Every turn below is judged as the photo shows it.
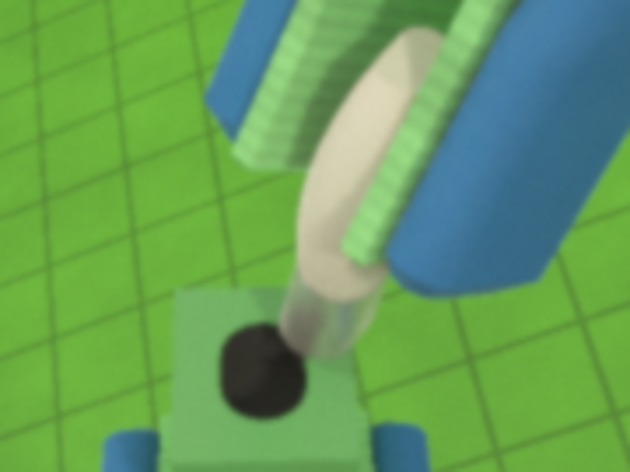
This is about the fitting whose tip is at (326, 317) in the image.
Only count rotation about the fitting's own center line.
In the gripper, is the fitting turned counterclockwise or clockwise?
Counterclockwise
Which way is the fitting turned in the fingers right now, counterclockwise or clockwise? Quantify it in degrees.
Counterclockwise, 18 deg
